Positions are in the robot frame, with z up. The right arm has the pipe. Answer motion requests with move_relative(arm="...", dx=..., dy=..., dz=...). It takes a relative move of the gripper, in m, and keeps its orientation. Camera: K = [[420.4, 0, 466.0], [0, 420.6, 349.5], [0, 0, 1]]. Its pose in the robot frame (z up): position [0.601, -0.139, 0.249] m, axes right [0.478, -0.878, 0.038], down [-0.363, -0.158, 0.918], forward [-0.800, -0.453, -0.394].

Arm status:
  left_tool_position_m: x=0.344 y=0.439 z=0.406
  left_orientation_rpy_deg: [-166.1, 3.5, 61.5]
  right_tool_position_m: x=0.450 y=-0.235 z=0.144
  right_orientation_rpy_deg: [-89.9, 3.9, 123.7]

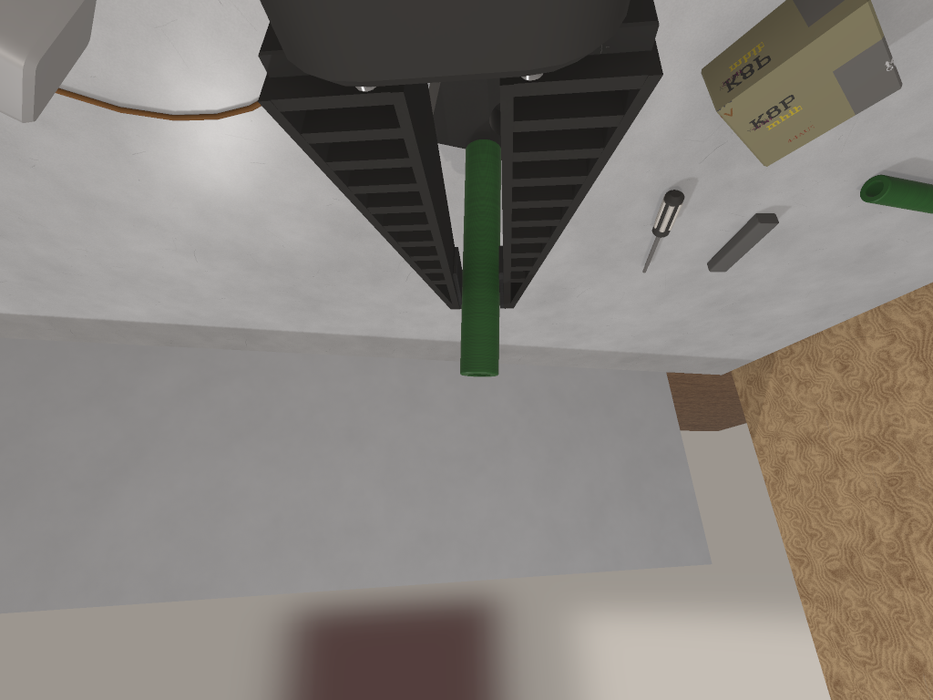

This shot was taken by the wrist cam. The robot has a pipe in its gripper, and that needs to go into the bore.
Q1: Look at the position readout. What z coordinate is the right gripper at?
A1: 0.144 m
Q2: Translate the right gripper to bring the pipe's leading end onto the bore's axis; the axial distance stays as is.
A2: move_relative(arm="right", dx=0.019, dy=-0.004, dz=0.000)
